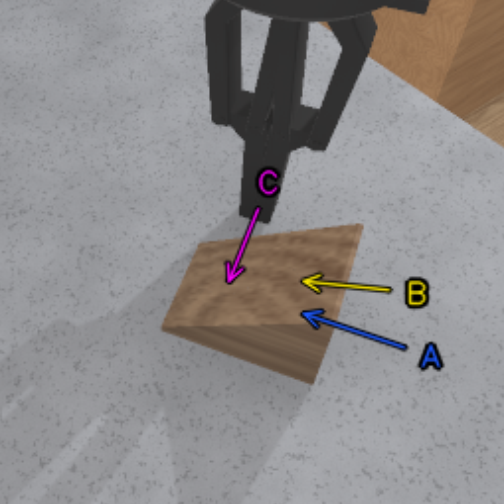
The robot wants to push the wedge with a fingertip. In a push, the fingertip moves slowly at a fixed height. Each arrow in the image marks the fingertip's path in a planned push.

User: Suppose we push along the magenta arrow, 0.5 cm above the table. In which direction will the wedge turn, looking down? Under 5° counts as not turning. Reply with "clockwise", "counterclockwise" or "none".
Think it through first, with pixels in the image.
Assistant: The push goes from (258, 208) to (229, 280).
In the image, it goes mostly down.
The center of mass is at (278, 297). Projected to the push's height, it's at (275, 312).
The push's line passes left of the center of mass.
Pushing down, left of the center of mass, turns it counterclockwise.
Answer: counterclockwise
